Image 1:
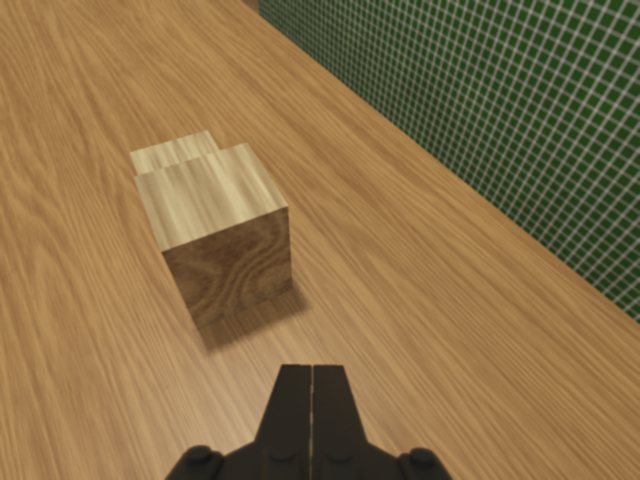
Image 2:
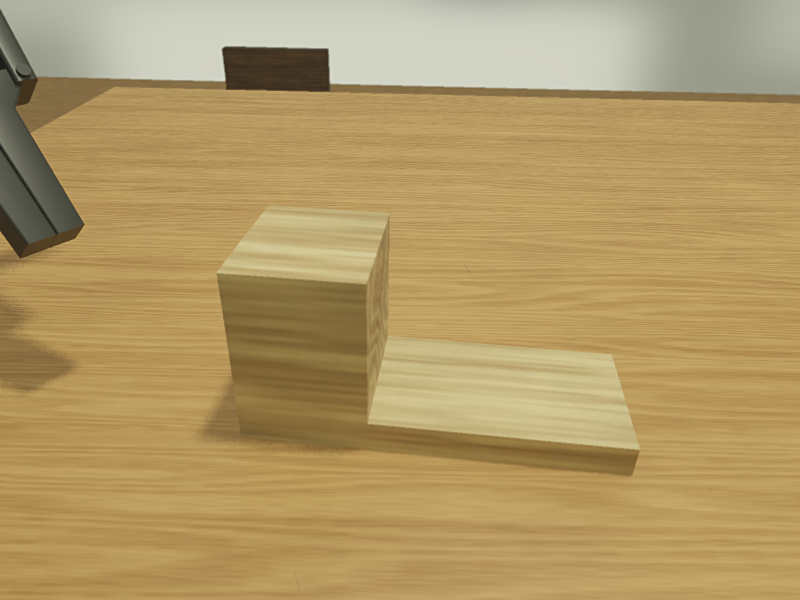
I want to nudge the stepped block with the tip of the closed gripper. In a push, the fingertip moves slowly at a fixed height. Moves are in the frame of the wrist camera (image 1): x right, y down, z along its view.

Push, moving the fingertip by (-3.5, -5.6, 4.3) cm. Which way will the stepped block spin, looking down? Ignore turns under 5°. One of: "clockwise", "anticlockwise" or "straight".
straight

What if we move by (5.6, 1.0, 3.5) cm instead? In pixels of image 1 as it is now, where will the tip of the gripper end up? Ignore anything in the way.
(454, 378)

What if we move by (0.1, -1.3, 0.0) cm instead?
(314, 342)

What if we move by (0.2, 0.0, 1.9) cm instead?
(317, 366)

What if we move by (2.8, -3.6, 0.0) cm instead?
(399, 271)
